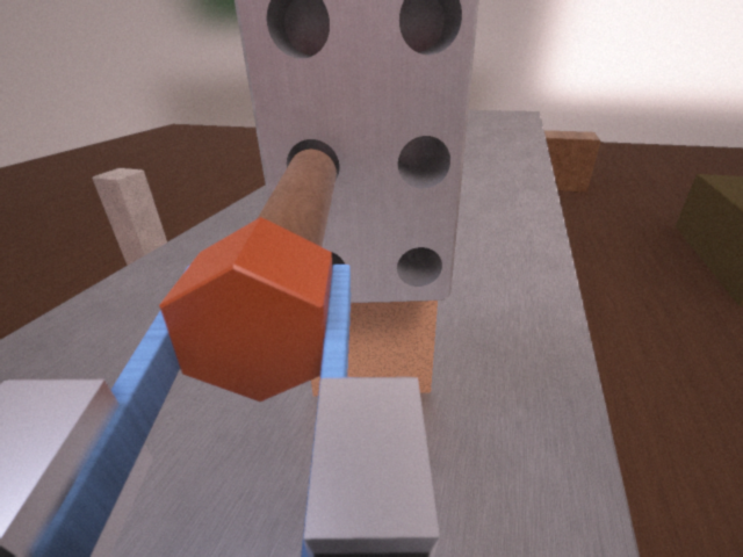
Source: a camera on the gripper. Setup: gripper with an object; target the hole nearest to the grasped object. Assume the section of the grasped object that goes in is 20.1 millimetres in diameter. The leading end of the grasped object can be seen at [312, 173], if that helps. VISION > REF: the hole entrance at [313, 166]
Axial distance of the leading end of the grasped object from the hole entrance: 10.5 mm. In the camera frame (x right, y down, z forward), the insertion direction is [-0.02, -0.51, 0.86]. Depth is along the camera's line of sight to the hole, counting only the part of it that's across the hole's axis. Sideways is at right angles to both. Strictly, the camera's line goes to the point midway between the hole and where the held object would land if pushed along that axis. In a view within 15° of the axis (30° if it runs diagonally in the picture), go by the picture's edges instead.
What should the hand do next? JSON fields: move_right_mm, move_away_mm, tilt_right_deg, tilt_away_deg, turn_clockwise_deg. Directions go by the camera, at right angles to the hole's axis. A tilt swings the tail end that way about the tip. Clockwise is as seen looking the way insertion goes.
{"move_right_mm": -0.9, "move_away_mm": 0.5, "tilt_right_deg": 0, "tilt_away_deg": 0, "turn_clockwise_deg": 0}
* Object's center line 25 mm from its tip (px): [305, 193]
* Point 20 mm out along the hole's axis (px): [307, 180]
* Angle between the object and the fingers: 6°
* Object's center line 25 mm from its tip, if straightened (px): [305, 193]
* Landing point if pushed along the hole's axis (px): [315, 166]
